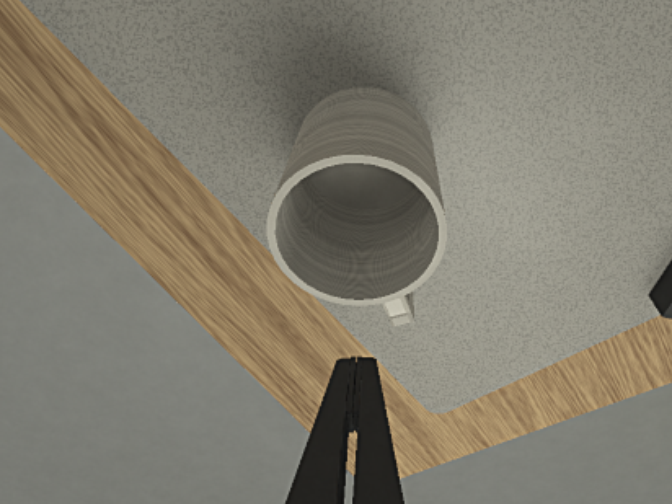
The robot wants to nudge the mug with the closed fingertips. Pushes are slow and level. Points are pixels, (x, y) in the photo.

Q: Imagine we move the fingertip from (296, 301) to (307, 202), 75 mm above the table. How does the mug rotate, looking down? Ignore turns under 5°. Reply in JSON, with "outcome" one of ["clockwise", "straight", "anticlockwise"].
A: {"outcome": "clockwise"}
